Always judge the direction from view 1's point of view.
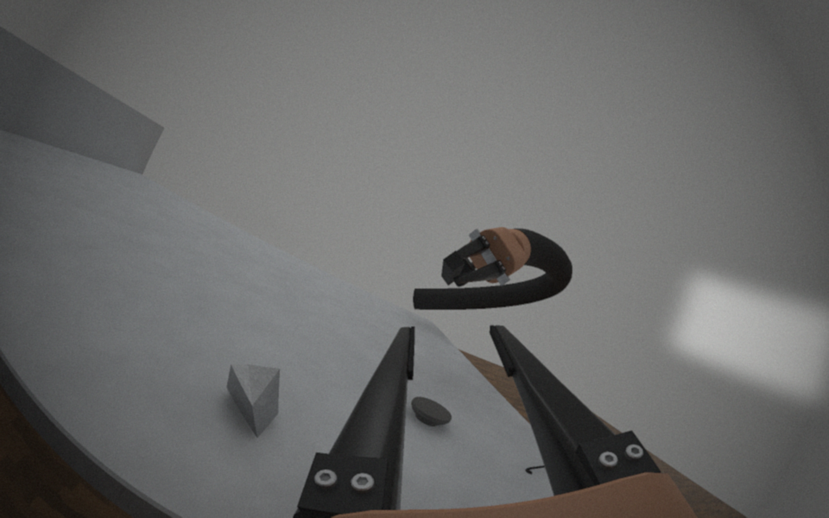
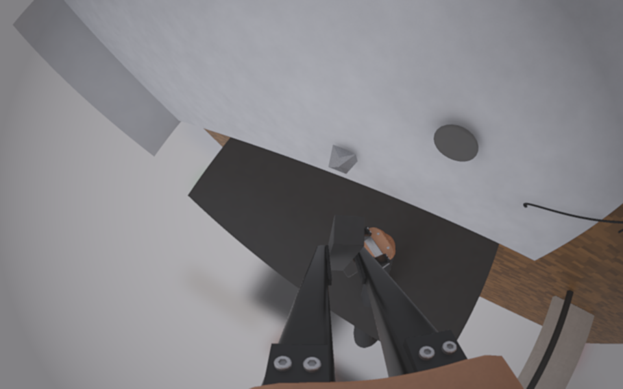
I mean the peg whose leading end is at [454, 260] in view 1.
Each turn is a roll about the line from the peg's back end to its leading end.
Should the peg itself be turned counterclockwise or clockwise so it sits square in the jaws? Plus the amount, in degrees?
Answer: Clockwise, 4°
